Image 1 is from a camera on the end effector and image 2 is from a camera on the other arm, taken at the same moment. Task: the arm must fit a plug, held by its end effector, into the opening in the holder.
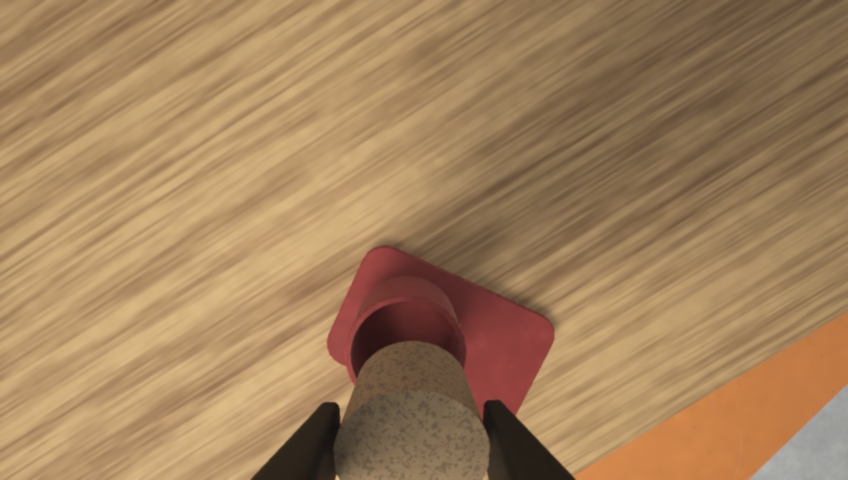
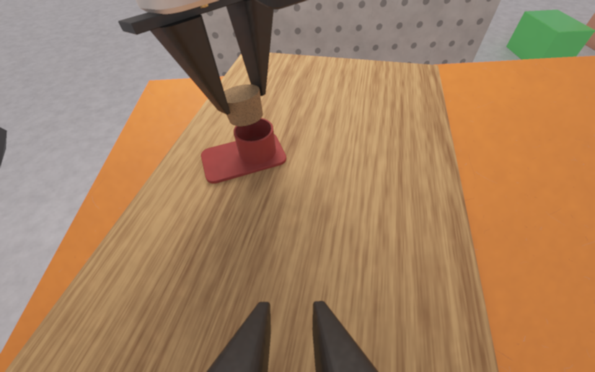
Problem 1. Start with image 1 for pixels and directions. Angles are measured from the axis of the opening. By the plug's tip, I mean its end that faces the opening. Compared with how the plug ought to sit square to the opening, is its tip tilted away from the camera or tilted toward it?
Toward it
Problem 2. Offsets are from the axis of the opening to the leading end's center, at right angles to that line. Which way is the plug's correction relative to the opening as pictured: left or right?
Left
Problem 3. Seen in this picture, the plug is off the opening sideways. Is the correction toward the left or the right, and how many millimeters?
Toward the left, 1.7 mm
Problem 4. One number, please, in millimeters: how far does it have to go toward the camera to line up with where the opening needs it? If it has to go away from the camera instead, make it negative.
+5.0 mm
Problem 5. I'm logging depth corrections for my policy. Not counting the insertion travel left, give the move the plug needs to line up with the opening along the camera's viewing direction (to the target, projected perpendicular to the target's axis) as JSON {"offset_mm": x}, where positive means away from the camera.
{"offset_mm": -5.0}
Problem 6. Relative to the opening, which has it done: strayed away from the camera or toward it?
away
